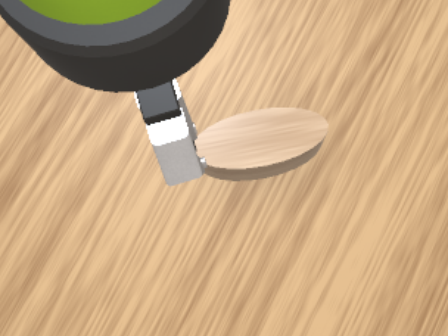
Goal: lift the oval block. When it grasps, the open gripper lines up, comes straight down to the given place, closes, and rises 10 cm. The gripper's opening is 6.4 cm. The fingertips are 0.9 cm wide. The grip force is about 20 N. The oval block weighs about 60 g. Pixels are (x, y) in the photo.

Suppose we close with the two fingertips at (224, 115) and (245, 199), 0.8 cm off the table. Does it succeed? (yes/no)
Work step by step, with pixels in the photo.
Way in: clear.
The fingers overlap it by 2.9 cm from their tips.
Width at the pads: 3.5 cm
Once gripped, the pads press on it about 10° from head-on.
Weight: about 60 g
Center of mass: (260, 145), 1.9 cm horizontally from the middle of where it's gripped
The pads can hold that.
Answer: yes
